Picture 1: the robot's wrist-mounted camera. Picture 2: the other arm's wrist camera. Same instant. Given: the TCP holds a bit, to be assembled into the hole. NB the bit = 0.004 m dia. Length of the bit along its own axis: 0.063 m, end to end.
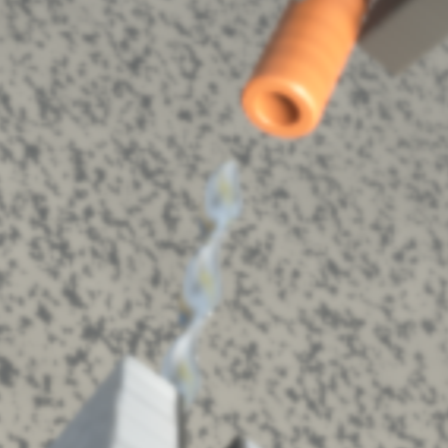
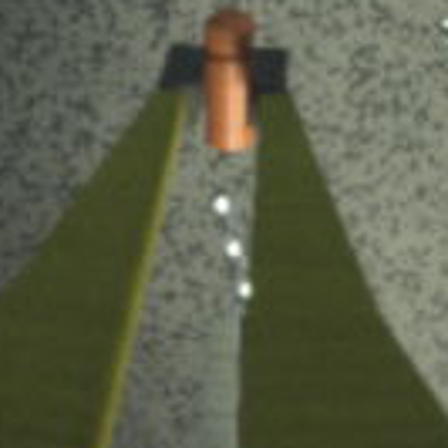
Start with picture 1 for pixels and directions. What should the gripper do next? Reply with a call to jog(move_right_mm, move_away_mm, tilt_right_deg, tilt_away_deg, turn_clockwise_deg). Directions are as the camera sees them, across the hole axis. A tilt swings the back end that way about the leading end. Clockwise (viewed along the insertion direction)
jog(1.5, 1.1, -10, -4, 0)
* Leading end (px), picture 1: [229, 171]
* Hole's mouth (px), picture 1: [277, 109]
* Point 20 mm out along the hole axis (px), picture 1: [209, 249]
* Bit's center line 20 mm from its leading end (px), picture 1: [188, 343]
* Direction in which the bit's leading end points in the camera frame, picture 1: [0.24, -0.82, 0.52]
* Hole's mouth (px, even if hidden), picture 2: [229, 140]
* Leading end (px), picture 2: [219, 195]
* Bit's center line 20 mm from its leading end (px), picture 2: [241, 279]
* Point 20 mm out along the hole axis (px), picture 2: [229, 233]
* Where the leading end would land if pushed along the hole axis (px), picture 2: [218, 142]
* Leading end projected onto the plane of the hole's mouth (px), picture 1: [267, 96]

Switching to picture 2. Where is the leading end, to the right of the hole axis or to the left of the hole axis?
Left
